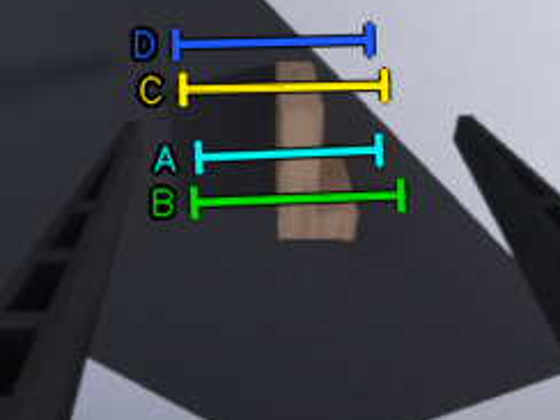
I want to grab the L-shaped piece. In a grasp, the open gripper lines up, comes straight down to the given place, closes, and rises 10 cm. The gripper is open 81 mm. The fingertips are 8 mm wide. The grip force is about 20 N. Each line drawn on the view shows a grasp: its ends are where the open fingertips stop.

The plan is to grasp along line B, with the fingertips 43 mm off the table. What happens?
The fingers miss it, and close on air.
